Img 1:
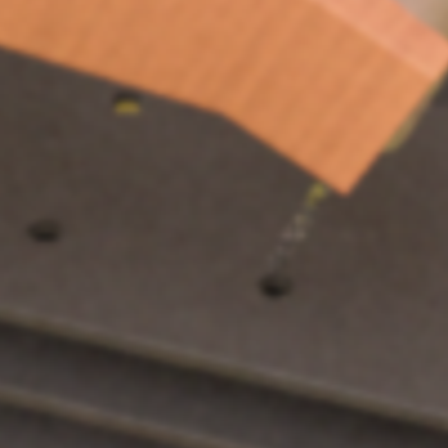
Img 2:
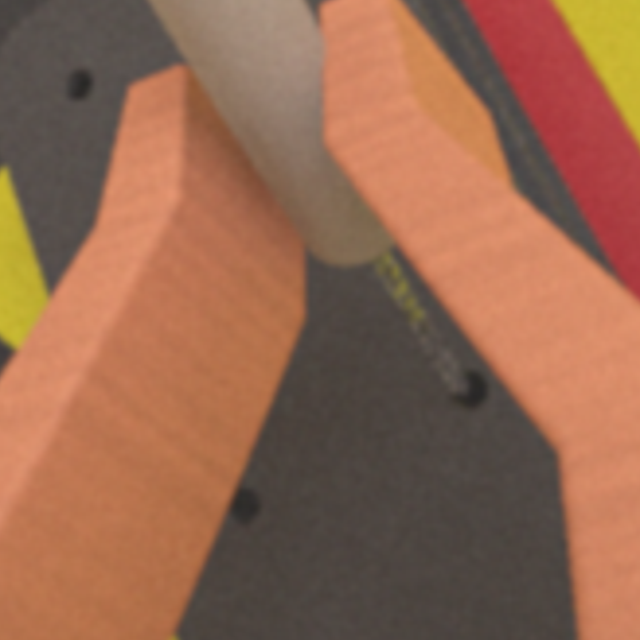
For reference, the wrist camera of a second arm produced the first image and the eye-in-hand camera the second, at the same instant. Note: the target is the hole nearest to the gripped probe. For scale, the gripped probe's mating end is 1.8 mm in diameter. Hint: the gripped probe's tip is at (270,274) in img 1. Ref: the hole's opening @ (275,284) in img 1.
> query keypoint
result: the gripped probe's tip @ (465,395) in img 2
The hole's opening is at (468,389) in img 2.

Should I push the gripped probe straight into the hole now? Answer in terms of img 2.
Not yet. Swing the gripped probe's back end 23.4° toward the bottom of the picture, pivoting on its leading end. Then push it straight in.
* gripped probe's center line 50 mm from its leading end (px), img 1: (398,58)
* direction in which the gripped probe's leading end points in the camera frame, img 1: [-0.31, 0.54, 0.78]
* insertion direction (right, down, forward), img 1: [-0.09, 0.81, 0.58]
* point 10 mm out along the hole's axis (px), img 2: (434,384)
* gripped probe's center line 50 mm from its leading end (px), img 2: (316,151)
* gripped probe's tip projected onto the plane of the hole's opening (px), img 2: (470,396)
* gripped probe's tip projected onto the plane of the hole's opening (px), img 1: (269,282)
